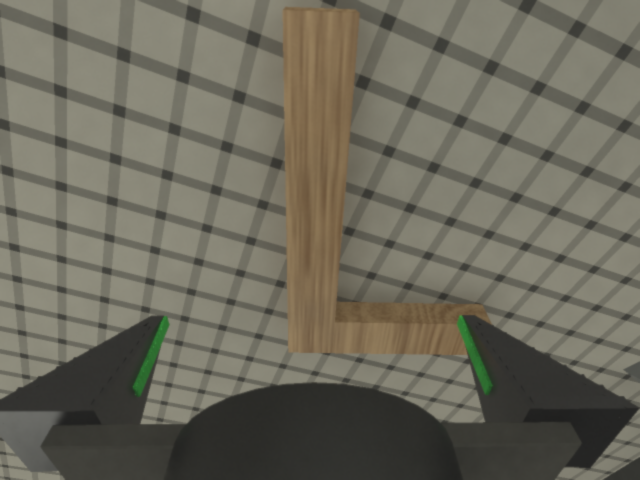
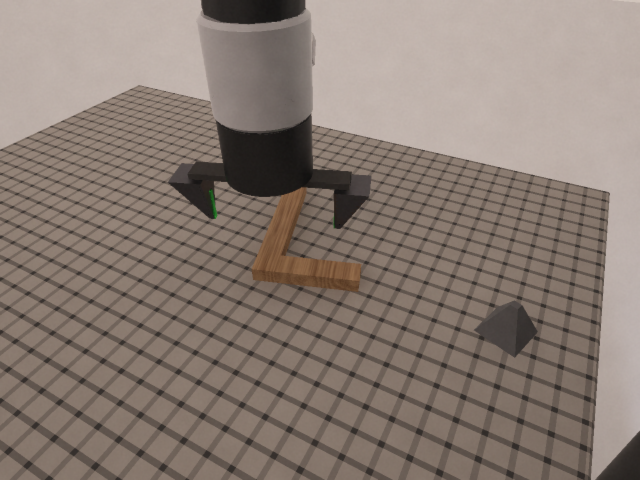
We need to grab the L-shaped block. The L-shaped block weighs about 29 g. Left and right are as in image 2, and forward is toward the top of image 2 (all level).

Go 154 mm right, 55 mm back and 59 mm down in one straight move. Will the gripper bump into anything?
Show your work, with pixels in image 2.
Path of the gripper's tip: (274, 222) to (459, 317)
Height above the table: 31 mm to -29 mm
After 54 mm, a finger hits the L-shaped block at (272, 244).
Answer: Yes
